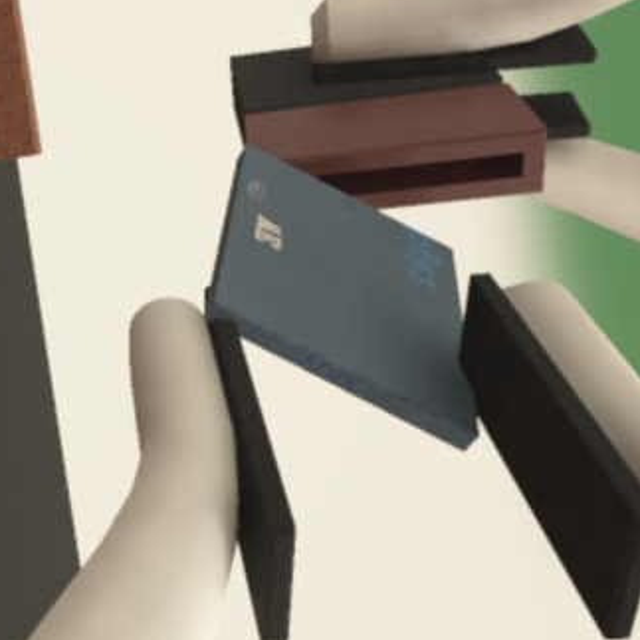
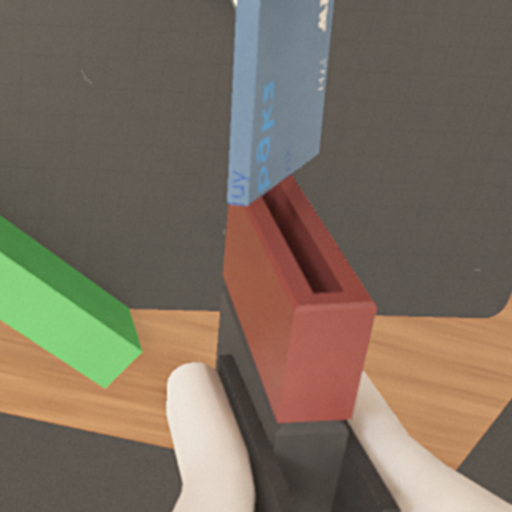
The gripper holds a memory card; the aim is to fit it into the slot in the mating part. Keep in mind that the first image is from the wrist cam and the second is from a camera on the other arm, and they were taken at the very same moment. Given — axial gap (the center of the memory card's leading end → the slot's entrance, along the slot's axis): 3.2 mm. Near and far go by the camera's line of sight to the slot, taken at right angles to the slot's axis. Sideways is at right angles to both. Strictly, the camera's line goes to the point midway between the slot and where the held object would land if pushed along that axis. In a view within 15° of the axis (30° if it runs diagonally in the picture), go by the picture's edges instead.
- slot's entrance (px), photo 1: [400, 178]
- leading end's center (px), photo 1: [344, 202]
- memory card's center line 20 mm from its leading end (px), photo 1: [342, 301]
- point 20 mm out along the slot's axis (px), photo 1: [448, 270]
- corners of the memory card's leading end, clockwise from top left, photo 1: [246, 142], [452, 247], [440, 263], [236, 158]
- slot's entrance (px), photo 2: [293, 230]
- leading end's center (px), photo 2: [277, 177]
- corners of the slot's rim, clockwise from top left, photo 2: [253, 182], [278, 181], [344, 291], [313, 293]
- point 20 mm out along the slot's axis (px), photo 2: [321, 30]
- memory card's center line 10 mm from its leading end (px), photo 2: [284, 81]
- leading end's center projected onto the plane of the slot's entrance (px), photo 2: [274, 204]
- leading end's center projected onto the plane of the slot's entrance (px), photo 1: [339, 189]
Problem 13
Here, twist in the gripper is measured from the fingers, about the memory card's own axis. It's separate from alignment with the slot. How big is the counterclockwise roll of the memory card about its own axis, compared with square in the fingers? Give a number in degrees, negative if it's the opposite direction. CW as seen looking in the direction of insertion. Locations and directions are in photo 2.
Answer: -27
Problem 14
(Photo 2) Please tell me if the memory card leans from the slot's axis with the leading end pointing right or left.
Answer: right
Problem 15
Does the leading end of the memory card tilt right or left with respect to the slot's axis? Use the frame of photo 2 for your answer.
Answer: right
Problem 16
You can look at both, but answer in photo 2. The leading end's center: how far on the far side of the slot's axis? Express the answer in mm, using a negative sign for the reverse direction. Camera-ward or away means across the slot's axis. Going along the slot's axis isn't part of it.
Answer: 5.9
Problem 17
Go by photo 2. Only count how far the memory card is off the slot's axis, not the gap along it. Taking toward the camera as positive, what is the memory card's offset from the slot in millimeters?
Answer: -5.9 mm
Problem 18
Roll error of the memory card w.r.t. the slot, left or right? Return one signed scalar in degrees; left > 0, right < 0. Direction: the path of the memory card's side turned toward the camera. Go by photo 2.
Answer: 33
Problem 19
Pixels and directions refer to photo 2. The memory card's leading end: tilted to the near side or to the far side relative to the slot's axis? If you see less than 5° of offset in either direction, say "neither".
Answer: near side
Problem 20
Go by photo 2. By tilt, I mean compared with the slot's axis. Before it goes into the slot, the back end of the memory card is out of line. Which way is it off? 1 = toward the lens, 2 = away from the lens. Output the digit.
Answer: 2
